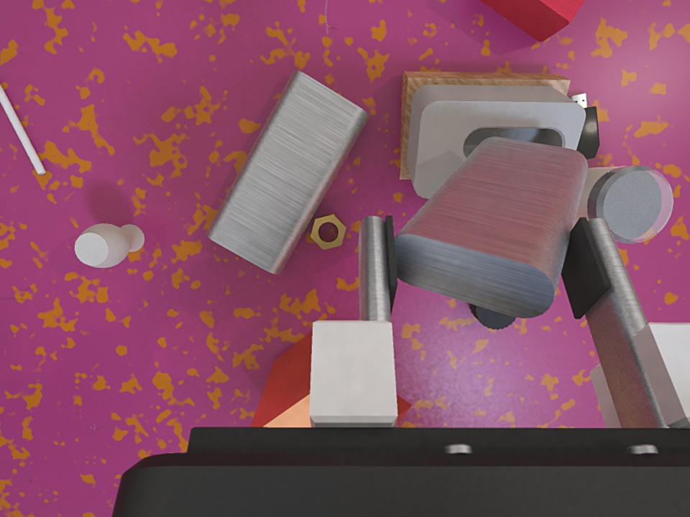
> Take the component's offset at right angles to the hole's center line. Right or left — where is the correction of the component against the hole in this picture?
Right
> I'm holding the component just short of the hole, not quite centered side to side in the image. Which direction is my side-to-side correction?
Rightward.
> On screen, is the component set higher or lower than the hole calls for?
higher
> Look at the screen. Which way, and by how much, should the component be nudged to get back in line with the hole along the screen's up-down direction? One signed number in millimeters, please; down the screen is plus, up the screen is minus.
+1.8 mm
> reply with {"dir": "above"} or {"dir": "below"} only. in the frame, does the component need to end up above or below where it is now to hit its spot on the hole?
{"dir": "below"}
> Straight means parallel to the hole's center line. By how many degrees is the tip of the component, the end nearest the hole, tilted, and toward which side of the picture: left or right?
29° to the right
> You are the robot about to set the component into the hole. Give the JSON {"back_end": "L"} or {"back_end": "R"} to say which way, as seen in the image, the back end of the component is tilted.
{"back_end": "L"}
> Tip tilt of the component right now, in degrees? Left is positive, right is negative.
-29°
